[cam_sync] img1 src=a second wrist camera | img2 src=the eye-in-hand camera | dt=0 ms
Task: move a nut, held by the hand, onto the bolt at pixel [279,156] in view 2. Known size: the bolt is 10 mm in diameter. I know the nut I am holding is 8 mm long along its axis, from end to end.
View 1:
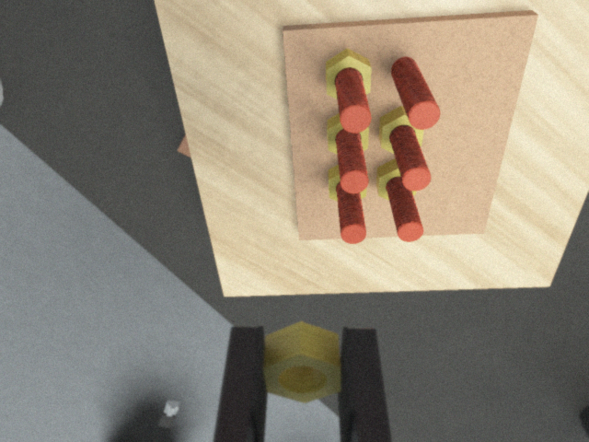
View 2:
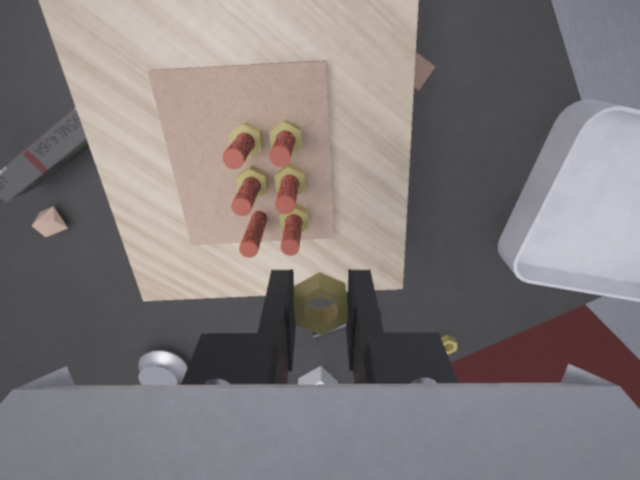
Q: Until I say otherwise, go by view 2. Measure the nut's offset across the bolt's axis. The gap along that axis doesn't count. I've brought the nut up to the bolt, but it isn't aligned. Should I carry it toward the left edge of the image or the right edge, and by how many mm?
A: The left edge, 22.8 mm

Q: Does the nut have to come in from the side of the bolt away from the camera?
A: Yes

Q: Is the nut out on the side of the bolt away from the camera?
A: Yes

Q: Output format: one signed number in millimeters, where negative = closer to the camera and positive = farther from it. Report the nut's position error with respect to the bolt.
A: 22.3
